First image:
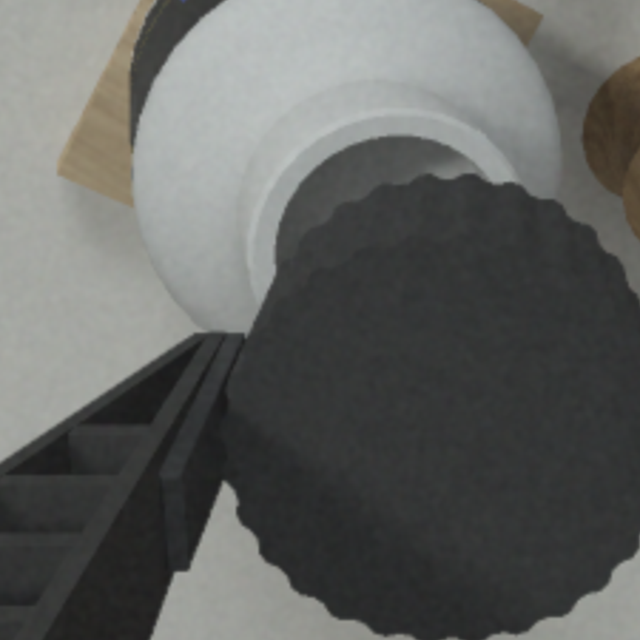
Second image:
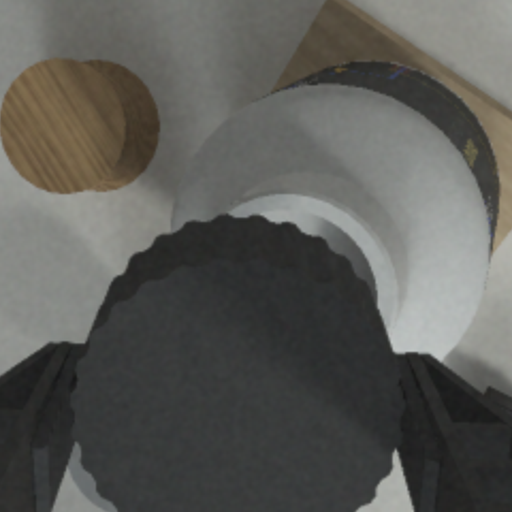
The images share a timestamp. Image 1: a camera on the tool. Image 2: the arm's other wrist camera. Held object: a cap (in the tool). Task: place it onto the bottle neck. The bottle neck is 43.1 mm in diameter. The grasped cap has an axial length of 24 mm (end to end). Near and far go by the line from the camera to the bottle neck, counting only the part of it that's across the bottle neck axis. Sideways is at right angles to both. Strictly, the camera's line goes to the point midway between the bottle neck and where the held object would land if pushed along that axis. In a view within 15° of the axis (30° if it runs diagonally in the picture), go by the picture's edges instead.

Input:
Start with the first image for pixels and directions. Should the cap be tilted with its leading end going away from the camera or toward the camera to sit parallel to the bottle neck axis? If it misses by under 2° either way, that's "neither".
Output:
Toward
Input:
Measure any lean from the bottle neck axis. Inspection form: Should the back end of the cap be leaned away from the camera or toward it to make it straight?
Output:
The back end should be leaned 7.7° away from the camera.
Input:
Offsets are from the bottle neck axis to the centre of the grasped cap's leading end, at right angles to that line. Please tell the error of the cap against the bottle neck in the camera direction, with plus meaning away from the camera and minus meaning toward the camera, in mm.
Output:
+1.1 mm
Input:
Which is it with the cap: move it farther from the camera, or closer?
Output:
Move it closer to the camera, 1.1 mm.
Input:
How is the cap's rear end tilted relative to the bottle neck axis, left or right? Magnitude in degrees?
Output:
12.3° left
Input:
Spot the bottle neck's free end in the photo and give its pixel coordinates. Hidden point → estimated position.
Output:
(394, 250)
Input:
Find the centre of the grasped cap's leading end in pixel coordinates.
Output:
(452, 362)
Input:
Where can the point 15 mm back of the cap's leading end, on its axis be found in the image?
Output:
(448, 414)
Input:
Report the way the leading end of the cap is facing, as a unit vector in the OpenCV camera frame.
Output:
[0.00, -0.31, 0.95]
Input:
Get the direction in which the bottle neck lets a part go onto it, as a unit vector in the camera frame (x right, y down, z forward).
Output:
[-0.25, -0.32, 0.91]
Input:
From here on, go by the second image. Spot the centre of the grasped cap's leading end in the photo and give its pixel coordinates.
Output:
(238, 356)
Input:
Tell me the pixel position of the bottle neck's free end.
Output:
(288, 297)
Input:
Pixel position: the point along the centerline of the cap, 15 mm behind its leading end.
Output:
(237, 394)
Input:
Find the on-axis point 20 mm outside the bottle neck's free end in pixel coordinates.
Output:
(264, 329)
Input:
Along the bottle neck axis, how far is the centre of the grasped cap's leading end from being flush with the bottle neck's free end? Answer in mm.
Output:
38.3 mm
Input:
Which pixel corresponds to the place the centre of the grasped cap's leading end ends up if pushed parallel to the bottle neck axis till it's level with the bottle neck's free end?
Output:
(288, 291)
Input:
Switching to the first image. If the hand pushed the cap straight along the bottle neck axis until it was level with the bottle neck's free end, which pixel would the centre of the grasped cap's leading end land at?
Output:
(395, 258)
